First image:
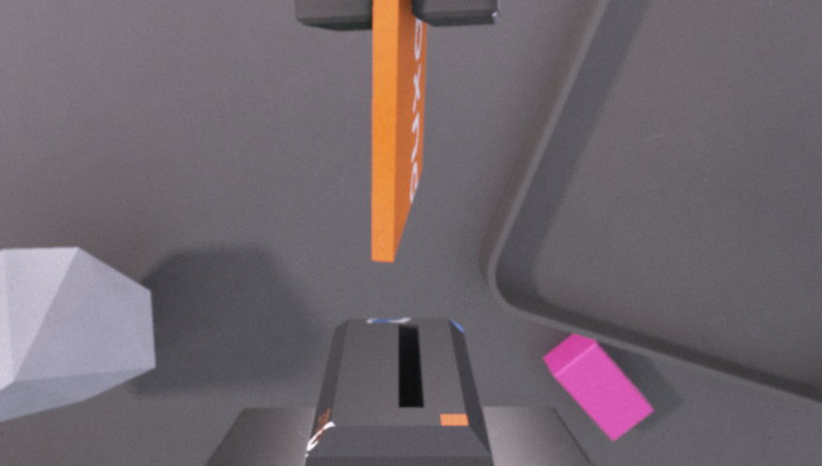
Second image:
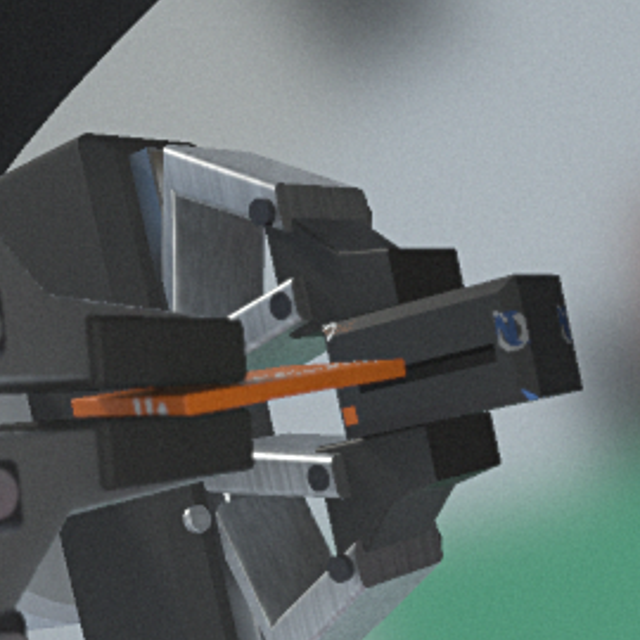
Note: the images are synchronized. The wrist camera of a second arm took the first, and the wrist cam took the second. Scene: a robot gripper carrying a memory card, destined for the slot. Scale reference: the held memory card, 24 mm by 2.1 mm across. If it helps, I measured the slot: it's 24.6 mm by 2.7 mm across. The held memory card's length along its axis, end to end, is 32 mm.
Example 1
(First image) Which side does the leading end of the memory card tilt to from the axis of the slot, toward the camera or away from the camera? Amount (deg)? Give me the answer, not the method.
away, 14°
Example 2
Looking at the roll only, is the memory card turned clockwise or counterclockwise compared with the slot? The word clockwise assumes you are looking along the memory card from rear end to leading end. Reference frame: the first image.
clockwise
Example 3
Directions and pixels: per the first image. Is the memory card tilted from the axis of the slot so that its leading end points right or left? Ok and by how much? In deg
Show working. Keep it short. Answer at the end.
Leading end at [399, 210]
20 mm back along its center line: [404, 32]
If it were straight, that would be at [399, 27]
The difference has a component of 4.7 px right
At about 9.62 px/mm, that's 4.7 / 9.62 = 0.5 mm
Its rear end leans asin(0.5 / 20) = 1° that way, so its leading end points left
Answer: left, 1°
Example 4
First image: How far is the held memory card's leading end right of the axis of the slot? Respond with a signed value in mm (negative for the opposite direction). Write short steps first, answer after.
Leading end at [399, 210], slot at [409, 360]
Gap along the axis ≈ 18.4 mm
Pushed straight in, it lands at [400, 362]
Its miss has a component of 9.6 px left
Scale that way ≈ 8.41 px/mm
Offset = 9.6 / 8.41 = 1.1 mm
Answer: -1.1
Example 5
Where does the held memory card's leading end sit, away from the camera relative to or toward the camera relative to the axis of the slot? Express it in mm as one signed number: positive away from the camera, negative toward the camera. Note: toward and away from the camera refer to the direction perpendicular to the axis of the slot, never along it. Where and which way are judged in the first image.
-0.6
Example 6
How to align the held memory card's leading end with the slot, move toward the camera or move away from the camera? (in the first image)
away
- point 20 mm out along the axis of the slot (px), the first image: [409, 195]
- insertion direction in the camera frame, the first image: [0.00, 0.97, 0.23]
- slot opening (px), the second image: [424, 369]
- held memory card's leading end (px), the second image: [344, 370]
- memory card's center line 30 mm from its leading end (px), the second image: [141, 404]
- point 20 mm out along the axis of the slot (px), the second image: [342, 378]
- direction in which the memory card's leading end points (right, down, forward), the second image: [0.63, -0.20, 0.75]
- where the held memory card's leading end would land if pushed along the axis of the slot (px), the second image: [419, 362]
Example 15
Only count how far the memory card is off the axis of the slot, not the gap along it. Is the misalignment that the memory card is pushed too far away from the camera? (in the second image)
Yes
